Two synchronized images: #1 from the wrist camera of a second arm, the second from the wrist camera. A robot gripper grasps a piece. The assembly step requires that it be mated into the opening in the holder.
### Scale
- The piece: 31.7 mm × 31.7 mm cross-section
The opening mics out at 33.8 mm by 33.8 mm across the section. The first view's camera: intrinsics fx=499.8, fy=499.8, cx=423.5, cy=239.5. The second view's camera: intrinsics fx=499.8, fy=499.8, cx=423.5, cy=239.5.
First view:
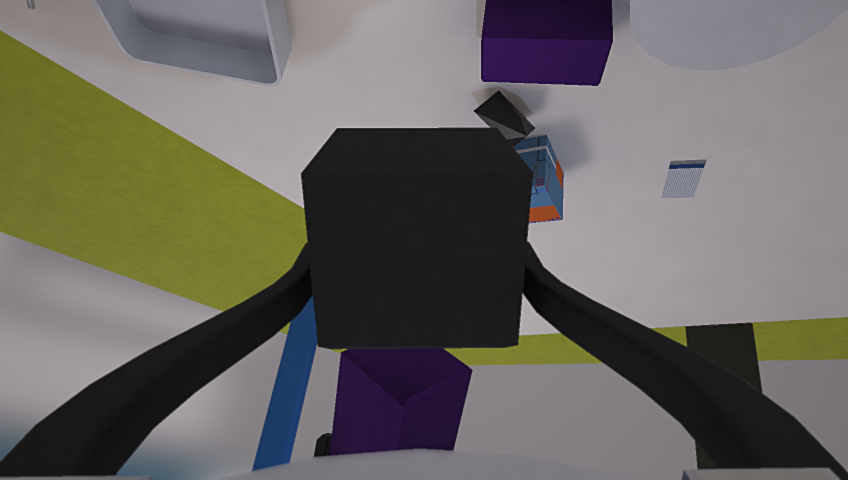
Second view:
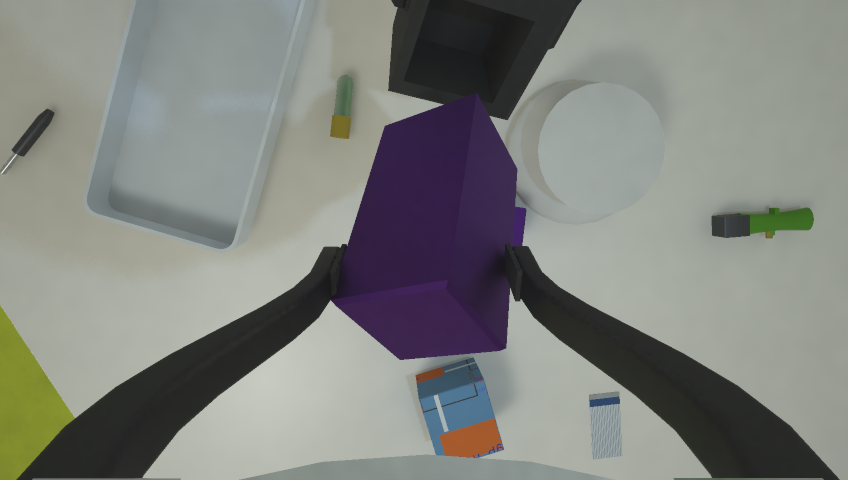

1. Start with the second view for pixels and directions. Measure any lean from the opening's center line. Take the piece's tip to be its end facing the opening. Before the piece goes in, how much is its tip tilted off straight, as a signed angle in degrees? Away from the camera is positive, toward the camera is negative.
+3°
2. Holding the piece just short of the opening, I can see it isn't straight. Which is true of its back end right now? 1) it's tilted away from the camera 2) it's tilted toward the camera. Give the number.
2
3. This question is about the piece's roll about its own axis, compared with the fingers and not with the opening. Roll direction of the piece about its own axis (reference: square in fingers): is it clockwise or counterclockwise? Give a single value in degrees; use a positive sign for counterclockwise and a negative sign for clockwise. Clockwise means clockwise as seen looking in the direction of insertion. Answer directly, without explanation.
+29
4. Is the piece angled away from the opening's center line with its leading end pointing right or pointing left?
right
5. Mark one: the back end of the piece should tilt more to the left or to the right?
right
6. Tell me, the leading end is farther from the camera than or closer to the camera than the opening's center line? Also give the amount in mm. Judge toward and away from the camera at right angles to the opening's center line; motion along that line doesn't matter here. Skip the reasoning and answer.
12 mm farther
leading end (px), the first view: [407, 358]
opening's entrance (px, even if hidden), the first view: [407, 300]
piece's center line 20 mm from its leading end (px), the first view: [399, 404]
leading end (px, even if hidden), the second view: [452, 145]
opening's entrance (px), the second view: [465, 52]
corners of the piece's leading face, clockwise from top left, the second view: [390, 125], [475, 94], [512, 164], [434, 186]
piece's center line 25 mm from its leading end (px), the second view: [442, 203]
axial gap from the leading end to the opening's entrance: 30 mm
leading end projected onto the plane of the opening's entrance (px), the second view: [450, 85]
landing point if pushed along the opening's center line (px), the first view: [406, 278]
